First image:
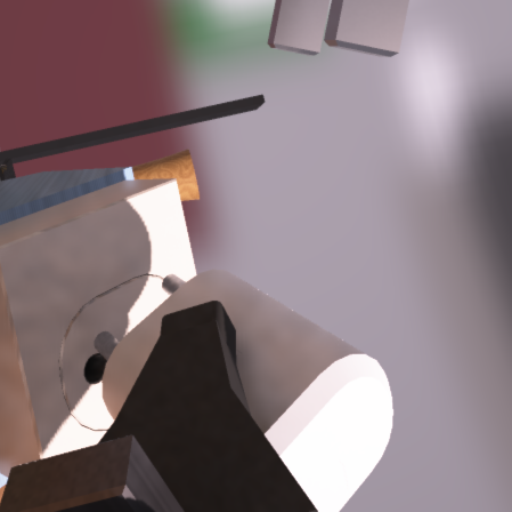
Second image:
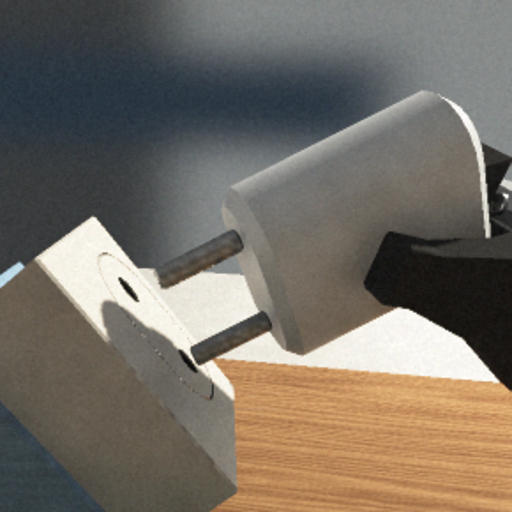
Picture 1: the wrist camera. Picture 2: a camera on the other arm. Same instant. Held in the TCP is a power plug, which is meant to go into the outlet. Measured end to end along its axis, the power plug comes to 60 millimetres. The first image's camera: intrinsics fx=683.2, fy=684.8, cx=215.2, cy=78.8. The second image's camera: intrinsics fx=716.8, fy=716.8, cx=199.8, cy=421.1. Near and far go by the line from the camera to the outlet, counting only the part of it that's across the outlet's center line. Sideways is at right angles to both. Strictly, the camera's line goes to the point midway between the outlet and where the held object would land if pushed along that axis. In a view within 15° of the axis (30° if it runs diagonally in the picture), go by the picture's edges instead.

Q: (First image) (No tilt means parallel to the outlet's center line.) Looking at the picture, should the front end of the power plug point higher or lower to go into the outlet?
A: lower
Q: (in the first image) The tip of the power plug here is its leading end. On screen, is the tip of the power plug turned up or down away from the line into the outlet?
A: up
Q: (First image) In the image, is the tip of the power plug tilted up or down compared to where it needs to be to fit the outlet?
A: up
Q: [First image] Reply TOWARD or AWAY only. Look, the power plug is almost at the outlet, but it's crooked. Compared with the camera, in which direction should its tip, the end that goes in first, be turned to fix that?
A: TOWARD
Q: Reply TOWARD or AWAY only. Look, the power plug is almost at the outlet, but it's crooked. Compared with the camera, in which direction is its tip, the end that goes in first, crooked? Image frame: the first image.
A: AWAY
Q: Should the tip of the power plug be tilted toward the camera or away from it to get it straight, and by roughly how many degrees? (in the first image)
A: Toward the camera, 5°
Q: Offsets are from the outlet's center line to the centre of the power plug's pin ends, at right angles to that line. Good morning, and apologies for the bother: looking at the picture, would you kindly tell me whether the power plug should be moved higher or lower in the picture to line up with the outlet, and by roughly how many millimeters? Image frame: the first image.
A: Lower, by 8.3 mm
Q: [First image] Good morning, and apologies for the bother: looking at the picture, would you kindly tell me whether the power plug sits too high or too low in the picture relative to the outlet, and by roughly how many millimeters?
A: Too high, by 8.3 mm
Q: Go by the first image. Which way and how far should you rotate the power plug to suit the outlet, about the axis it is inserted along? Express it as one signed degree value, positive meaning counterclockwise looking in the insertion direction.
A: -22°
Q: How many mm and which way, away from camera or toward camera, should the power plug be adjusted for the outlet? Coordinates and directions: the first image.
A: 5.0 mm away from the camera.
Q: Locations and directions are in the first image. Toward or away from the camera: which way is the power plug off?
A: Toward the camera
